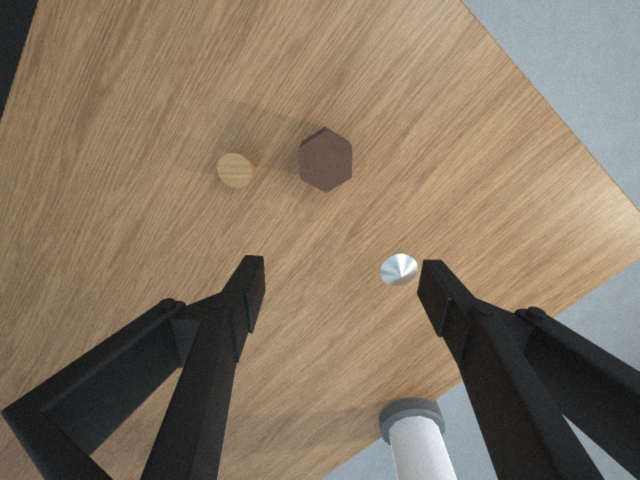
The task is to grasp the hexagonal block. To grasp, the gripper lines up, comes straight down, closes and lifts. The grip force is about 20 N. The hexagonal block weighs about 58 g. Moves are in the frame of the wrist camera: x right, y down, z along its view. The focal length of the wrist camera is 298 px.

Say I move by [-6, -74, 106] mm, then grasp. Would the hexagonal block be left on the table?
Yes
